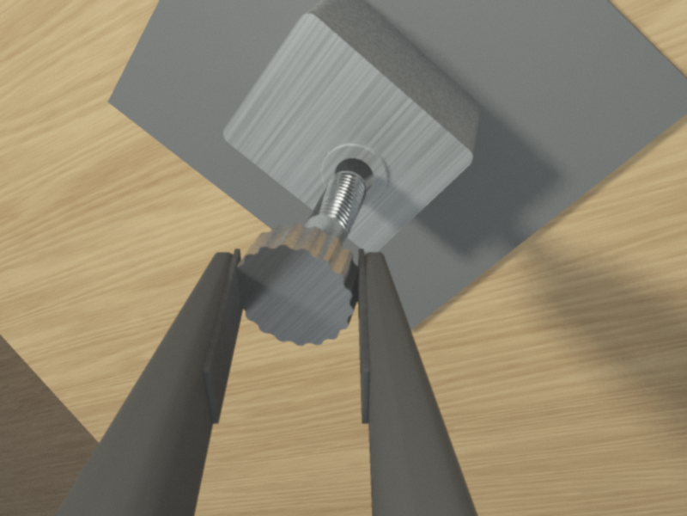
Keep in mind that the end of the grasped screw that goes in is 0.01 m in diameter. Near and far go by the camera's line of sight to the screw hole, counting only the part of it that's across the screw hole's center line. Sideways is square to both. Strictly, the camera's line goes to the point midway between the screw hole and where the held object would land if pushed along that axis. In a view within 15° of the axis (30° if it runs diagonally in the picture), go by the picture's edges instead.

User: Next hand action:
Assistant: It's lined up and straight, so guide it straight in.
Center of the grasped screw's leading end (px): [348, 187]
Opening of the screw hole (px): [354, 176]
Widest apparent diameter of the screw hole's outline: 40 px
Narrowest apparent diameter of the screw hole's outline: 35 px
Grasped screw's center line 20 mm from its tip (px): [327, 228]
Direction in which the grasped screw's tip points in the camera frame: [0.24, -0.55, 0.80]
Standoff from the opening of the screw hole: 6.5 mm
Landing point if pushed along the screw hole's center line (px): [354, 176]
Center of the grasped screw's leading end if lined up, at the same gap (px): [348, 188]
